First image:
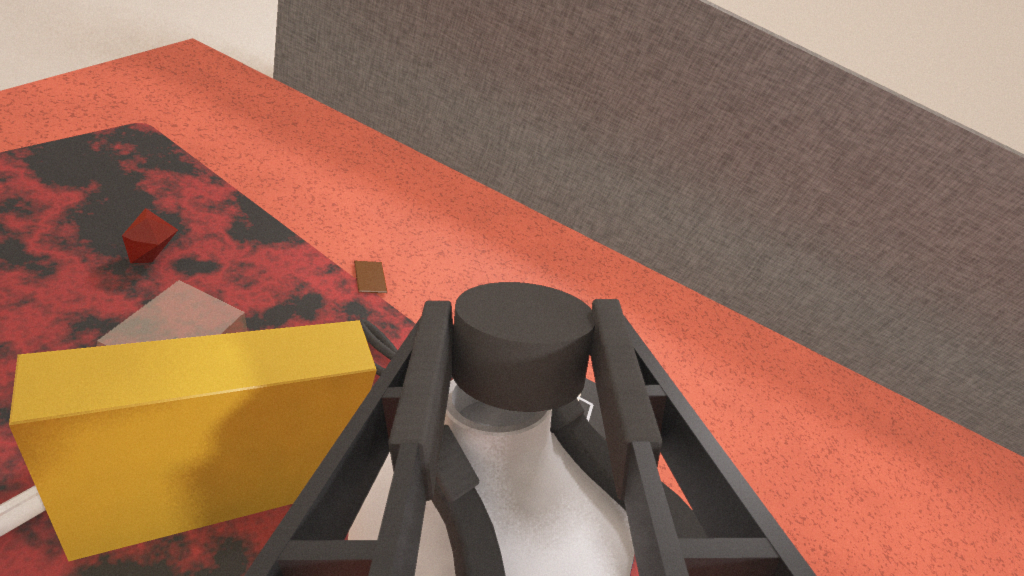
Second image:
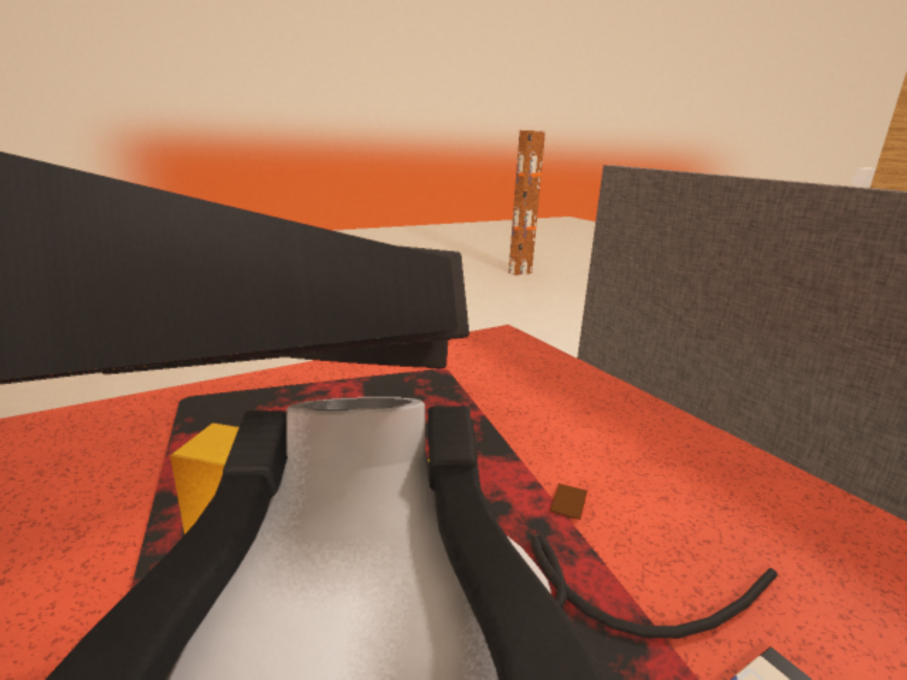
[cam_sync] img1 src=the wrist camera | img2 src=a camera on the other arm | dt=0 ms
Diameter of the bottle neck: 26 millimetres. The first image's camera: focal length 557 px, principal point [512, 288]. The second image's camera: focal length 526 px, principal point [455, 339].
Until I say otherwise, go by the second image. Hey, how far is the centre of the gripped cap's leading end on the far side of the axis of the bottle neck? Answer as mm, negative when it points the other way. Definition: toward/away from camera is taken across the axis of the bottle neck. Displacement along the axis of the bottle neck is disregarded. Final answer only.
-4

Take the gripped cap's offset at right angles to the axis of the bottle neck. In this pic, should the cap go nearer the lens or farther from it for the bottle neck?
Farther

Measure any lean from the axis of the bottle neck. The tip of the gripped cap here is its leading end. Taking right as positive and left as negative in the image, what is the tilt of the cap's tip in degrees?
-6°
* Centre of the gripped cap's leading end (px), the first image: [517, 372]
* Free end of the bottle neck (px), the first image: [497, 396]
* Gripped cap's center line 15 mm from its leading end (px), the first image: [525, 313]
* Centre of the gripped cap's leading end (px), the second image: [365, 362]
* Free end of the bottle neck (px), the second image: [357, 403]
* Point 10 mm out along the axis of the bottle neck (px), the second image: [356, 351]
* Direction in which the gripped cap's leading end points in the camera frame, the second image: [-0.07, 1.00, -0.03]
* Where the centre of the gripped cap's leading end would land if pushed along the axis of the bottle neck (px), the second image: [365, 405]
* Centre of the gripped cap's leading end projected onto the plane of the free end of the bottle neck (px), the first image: [516, 400]
